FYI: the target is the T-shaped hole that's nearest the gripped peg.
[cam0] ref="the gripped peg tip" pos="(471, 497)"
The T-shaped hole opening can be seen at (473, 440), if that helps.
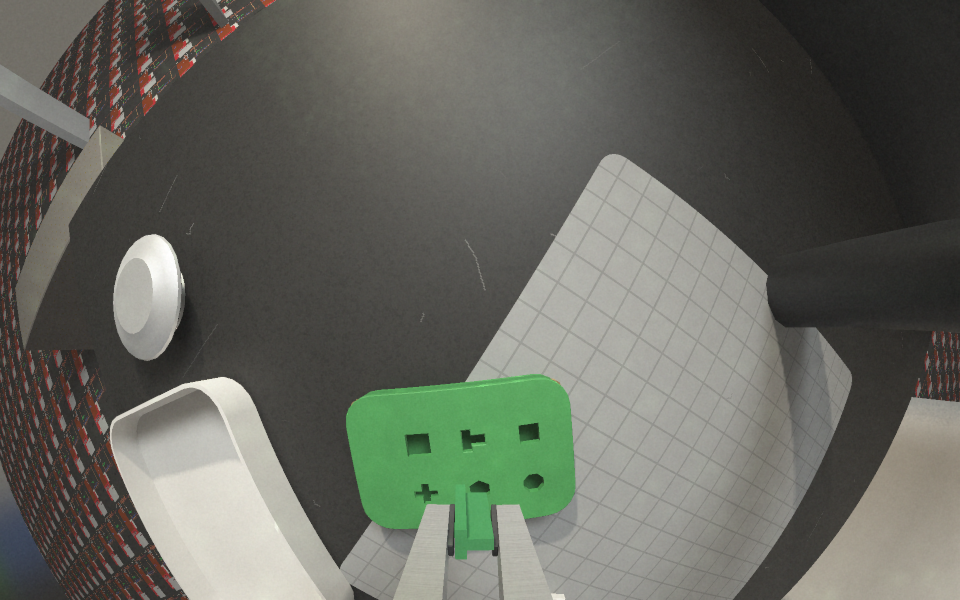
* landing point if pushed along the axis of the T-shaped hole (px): (471, 440)
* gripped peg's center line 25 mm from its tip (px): (474, 542)
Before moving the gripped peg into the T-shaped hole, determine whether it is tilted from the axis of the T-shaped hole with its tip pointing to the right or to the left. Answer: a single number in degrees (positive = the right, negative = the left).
-2
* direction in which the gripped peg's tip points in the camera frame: [-0.05, 0.08, 1.00]
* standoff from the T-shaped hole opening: 56.8 mm
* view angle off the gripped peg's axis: 28°
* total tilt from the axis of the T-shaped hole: 2°
